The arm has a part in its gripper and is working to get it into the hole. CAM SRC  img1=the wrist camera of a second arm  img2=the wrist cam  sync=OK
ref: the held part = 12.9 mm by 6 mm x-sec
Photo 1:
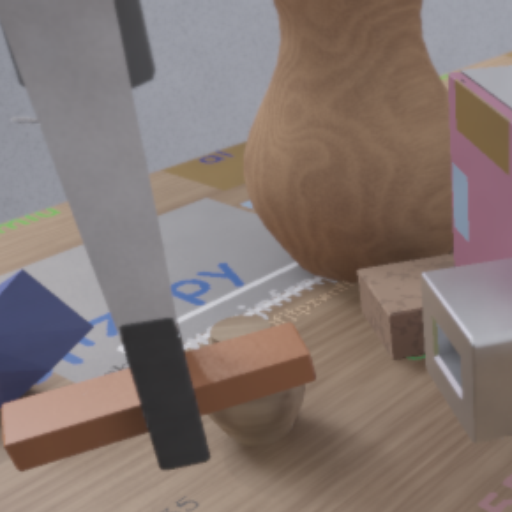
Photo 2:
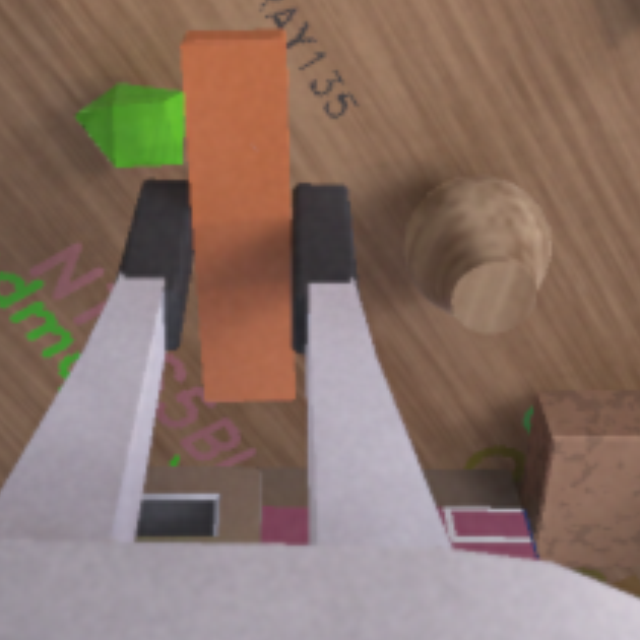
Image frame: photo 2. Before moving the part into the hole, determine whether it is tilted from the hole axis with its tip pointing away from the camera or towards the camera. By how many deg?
5.6° towards

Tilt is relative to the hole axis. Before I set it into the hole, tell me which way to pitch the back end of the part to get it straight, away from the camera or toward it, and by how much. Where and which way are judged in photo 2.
Toward the camera by 5.6°

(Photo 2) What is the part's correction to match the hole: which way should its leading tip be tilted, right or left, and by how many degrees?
Left, 2.7 degrees

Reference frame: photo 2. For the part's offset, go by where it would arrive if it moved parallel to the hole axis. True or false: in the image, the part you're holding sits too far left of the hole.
False
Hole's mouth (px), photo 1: (446, 357)
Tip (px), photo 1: (305, 350)
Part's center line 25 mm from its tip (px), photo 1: (171, 390)
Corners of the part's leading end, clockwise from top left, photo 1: (293, 324), (310, 354), (316, 376), (299, 346)
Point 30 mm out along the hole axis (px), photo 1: (286, 388)
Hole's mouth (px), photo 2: (167, 514)
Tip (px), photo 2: (250, 391)
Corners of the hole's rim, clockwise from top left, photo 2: (122, 496), (215, 496), (213, 533), (116, 532)
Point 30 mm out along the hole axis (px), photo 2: (161, 359)
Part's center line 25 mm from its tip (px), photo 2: (243, 235)
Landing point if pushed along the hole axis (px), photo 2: (248, 512)
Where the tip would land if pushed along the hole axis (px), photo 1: (425, 328)
